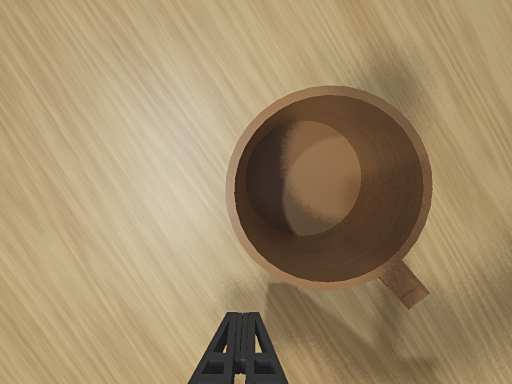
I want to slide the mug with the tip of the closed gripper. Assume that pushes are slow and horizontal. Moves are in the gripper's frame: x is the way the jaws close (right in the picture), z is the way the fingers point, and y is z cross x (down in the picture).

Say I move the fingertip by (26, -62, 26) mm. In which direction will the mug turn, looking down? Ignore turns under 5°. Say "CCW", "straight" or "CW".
CW
